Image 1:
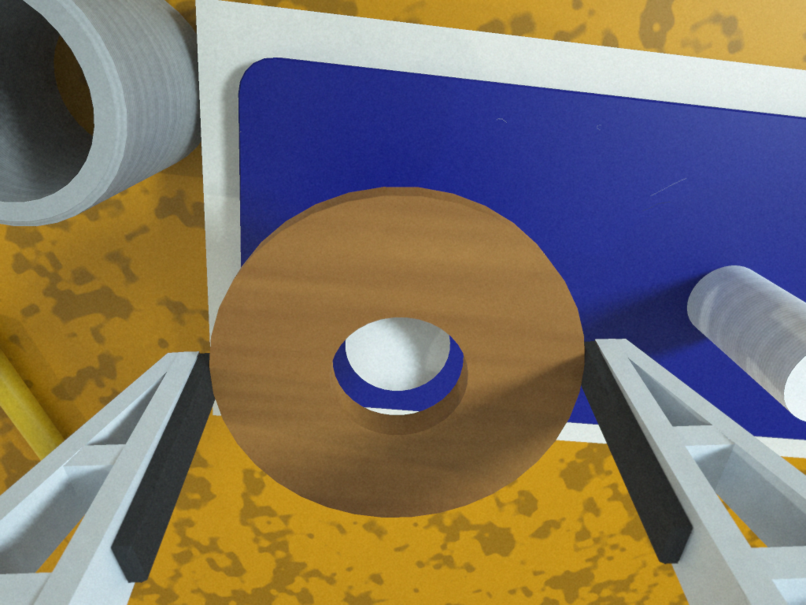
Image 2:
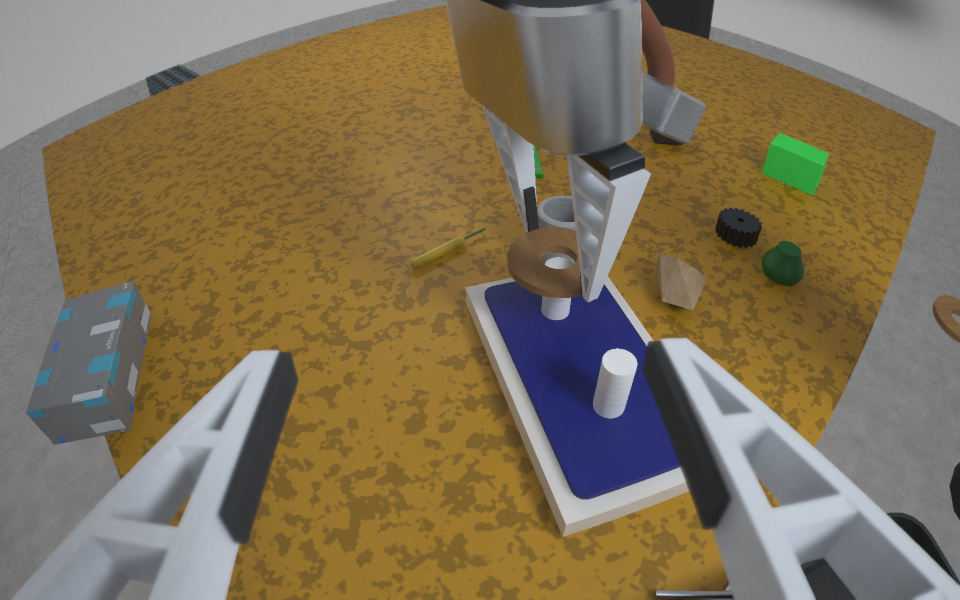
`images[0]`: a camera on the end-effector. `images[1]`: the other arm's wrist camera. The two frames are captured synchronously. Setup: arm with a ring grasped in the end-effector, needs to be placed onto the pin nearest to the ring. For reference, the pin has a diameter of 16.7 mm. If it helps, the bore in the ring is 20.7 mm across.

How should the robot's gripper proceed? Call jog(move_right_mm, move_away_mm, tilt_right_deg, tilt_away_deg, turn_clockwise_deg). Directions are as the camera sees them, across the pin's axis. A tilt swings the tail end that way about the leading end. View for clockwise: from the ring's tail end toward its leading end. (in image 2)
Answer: jog(1.3, 0.8, 0, 1, 0)
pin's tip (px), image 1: [397, 346]
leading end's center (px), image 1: [398, 361]
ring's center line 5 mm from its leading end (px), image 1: [399, 378]
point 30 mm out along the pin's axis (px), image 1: [401, 478]
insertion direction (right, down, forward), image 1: [-0.02, -0.41, 0.91]
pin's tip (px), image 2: [559, 266]
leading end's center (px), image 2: [557, 264]
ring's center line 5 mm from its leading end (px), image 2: [558, 257]
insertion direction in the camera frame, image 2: [0.03, 0.73, 0.68]
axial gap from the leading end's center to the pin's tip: 2.0 mm
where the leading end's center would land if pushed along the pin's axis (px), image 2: [557, 267]
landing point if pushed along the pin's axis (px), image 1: [398, 354]
